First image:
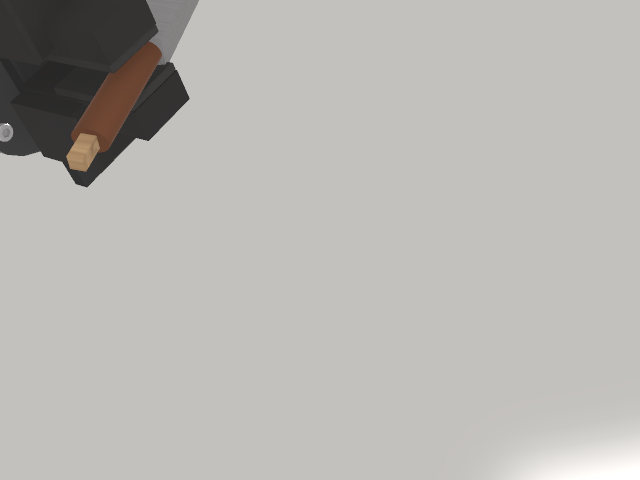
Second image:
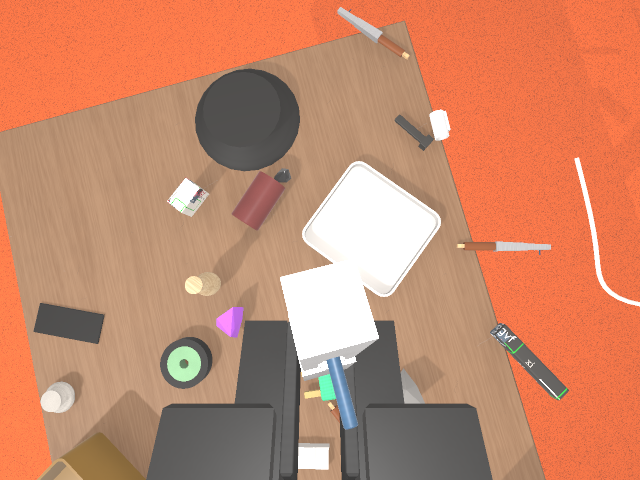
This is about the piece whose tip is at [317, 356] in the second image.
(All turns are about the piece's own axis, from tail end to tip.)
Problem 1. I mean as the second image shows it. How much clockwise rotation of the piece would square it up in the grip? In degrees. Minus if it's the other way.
15
